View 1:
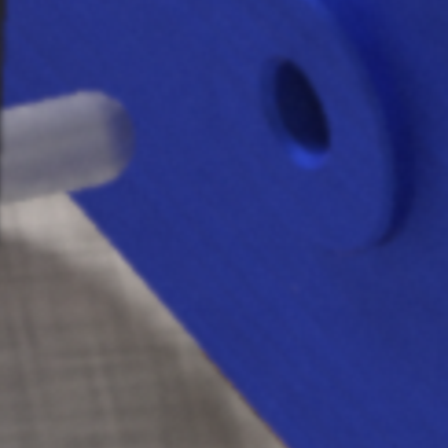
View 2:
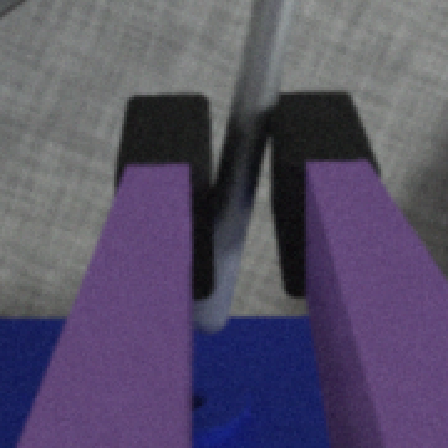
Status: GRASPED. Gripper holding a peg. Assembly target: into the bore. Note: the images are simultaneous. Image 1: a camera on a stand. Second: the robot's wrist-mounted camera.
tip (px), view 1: [131, 129]
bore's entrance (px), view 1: [294, 112]
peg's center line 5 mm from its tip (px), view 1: [48, 148]
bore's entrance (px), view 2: [179, 398]
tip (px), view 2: [203, 331]
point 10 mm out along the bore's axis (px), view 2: [177, 323]
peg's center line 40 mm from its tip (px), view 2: [274, 9]
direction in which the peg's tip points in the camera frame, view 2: [-0.21, 0.94, 0.27]
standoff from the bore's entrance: 9.1 mm
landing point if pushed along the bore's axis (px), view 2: [204, 399]
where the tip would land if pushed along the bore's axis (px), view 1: [263, 74]
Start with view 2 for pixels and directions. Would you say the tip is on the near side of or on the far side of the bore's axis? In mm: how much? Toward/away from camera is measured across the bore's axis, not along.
near side, 0.5 mm
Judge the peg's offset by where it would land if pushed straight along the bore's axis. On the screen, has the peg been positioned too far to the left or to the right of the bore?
It has been positioned too far to the right.
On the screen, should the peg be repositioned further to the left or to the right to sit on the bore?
It should be repositioned further to the left.
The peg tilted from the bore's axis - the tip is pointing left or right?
left
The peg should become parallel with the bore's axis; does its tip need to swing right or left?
right
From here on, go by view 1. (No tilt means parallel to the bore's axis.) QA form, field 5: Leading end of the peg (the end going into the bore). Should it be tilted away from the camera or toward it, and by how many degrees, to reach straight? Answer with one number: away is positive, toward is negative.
8.6°
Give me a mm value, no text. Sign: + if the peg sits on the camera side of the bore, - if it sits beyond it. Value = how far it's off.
-1.7
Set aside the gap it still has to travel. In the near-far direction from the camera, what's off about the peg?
It's too far from the camera.
